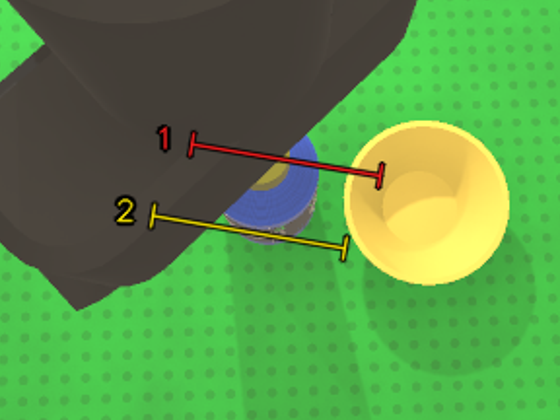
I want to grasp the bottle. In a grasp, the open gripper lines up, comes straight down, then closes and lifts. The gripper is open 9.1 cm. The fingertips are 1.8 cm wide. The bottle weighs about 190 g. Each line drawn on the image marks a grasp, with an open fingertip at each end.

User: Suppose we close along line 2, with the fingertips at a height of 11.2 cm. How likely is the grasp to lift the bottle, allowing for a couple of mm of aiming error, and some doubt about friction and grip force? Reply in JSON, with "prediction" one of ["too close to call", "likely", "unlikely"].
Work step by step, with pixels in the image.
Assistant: Open fingertips: (152, 215) and (344, 248)
Way in: clear.
Between the pads: nothing. They close 1.0 cm to the side of it.
Answer: {"prediction": "unlikely"}
